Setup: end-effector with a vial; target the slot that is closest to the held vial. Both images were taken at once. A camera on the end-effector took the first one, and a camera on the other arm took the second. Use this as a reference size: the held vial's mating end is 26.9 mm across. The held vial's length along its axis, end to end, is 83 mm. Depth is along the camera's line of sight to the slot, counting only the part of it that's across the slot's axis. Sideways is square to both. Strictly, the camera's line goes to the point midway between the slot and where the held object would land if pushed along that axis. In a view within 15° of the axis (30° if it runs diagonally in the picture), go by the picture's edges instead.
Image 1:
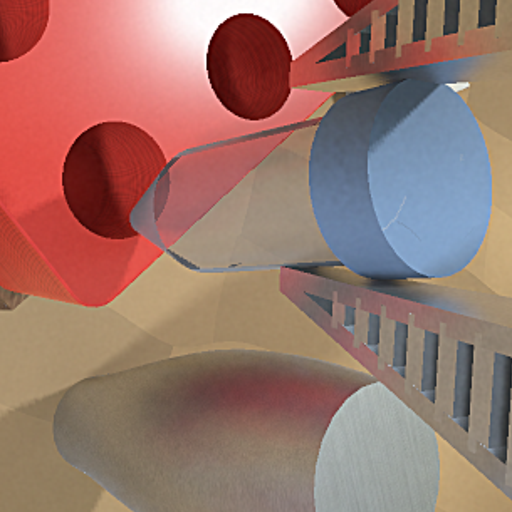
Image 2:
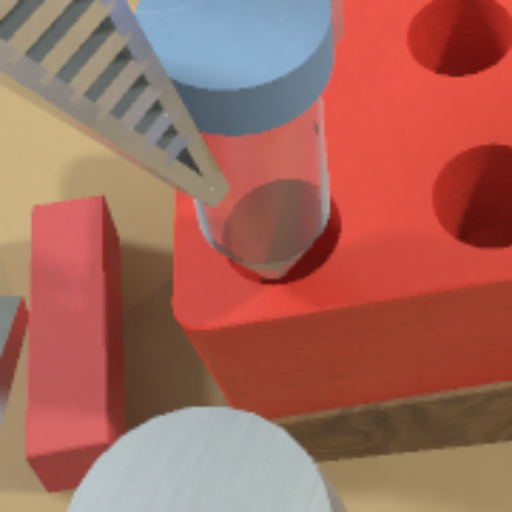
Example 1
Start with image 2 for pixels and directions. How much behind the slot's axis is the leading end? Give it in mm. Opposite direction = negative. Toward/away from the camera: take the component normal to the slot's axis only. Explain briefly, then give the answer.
Image 2: leading end at x=273, y=265, slot at x=281, y=230
Image 1: leading end at x=142, y=218, slot at x=118, y=180
Let g be the gap along the axis, d the offset away from image 2's camera, and s the offset to the right in image 2
s ≈ -4.7 mm
In image 2 it looks -6.4 mm out along the axis: 0.54 g + 0.84 d + 0.01 s = -6.4
In image 1 it looks 4.7 mm out along the axis: 0.44 g - 0.69 d + 0.57 s = 4.7
Solving: g = 2.4 mm, d = -9.1 mm
So: -9.1

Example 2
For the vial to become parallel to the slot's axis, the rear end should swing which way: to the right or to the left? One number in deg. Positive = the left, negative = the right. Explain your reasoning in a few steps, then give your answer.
Leading end at x=273, y=265
50 mm back along its center line: x=252, y=131
If it were straight, that would be at x=216, y=135
The difference has a component of 34.6 px to the right
At about 5.44 px/mm, that's 34.6 / 5.44 = 6.4 mm
Its rear end leans asin(6.4 / 50) = 7° that way, so its leading end points to the left
So: 7
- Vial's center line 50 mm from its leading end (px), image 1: x=290, y=197
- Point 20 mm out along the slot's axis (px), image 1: x=160, y=176
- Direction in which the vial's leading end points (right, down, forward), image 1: [-0.66, 0.07, 0.75]
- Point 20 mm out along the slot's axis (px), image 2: x=262, y=182
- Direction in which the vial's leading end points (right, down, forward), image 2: [0.01, 0.66, 0.75]
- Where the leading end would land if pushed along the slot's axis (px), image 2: x=276, y=270
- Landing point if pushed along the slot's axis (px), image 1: x=137, y=218

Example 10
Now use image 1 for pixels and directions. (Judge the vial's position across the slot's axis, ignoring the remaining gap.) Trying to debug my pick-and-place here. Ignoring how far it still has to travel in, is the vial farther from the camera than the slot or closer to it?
Farther

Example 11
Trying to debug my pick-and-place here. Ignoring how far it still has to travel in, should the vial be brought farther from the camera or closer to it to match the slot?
Closer
